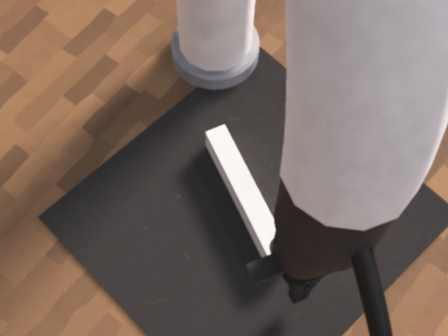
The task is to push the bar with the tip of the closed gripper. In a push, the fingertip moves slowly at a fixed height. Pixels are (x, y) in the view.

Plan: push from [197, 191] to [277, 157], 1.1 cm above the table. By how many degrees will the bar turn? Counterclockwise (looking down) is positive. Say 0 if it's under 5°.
-44
